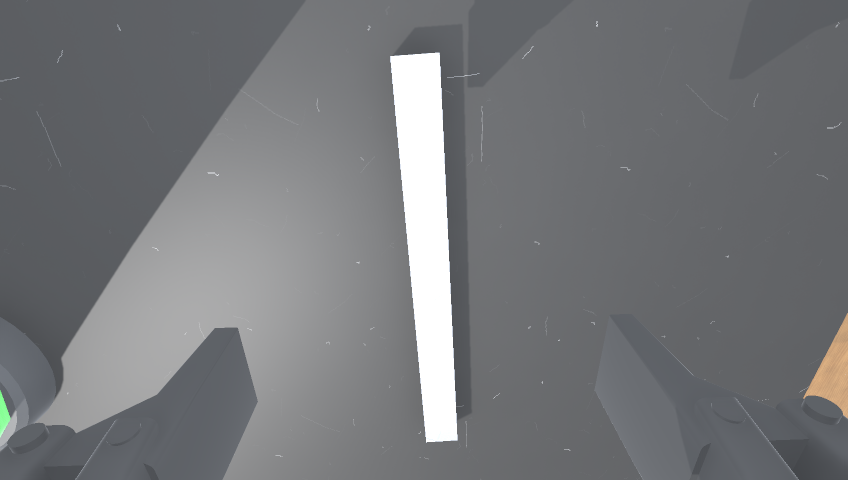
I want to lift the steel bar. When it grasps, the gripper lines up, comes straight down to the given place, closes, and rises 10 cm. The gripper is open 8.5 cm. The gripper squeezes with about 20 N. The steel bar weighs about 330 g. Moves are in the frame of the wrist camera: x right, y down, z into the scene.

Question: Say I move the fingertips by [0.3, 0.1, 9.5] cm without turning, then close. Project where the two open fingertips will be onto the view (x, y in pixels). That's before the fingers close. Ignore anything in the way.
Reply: [342, 305] and [520, 299]

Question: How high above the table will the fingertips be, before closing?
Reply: 0.6 cm

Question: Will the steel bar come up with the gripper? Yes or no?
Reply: Yes

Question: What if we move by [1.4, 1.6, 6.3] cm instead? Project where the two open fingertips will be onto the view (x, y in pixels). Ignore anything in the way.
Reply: [352, 359] and [567, 351]

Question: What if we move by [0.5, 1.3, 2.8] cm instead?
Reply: [305, 378] and [579, 369]

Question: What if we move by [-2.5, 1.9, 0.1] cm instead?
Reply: [146, 444] and [496, 431]

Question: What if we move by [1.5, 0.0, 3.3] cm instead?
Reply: [340, 334] and [603, 325]
